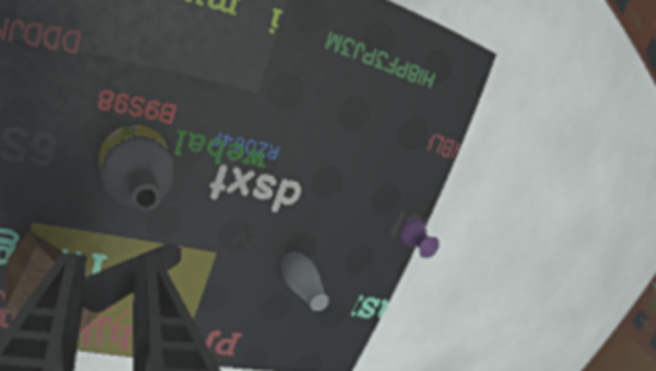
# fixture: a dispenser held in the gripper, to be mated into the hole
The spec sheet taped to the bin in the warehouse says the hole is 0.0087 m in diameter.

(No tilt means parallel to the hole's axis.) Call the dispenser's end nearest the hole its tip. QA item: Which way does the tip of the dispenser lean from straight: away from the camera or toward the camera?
The tip leans 29° away from the camera.
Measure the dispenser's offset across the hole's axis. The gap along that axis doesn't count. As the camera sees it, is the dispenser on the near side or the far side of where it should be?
the far side
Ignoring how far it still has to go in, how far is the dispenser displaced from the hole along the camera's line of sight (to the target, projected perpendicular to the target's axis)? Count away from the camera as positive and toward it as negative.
+6.7 mm
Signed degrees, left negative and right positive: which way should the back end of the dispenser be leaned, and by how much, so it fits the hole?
+14°
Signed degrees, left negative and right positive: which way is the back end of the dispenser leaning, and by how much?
-14°
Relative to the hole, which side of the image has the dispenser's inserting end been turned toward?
Right
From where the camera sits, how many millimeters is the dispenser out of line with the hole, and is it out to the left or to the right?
6.3 mm, to the right
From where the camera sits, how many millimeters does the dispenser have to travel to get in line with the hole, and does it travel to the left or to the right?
6.3 mm, to the left
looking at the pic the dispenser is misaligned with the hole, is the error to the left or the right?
to the right
